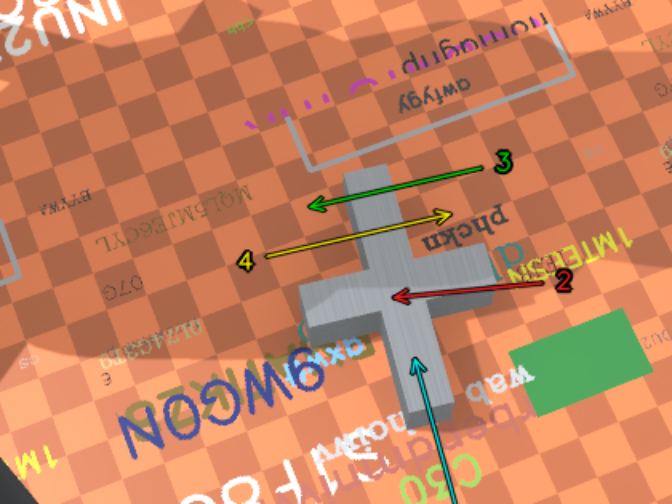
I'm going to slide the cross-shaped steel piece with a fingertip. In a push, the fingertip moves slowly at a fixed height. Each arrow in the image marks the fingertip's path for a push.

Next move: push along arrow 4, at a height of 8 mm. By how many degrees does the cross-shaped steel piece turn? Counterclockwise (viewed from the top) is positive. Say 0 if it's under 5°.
-48
